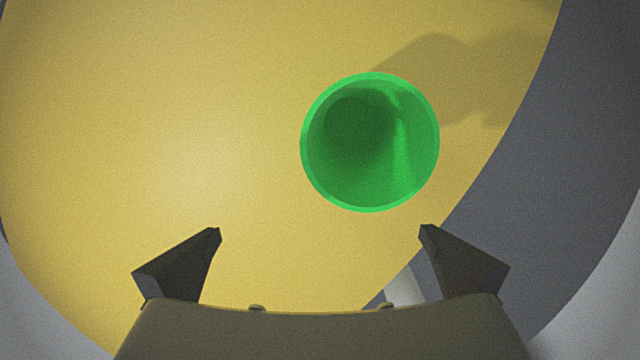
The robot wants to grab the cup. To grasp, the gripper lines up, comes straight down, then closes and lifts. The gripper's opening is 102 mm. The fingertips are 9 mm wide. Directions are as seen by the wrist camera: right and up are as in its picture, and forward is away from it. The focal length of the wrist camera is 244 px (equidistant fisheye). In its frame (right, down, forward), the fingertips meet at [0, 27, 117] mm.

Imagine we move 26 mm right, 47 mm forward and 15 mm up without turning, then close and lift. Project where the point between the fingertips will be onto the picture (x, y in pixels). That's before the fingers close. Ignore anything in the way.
[357, 197]

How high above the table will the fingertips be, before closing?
65 mm

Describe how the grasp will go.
It slips out as the fingers close.

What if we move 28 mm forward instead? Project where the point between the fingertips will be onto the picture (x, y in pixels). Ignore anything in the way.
[320, 224]

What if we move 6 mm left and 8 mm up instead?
[306, 219]
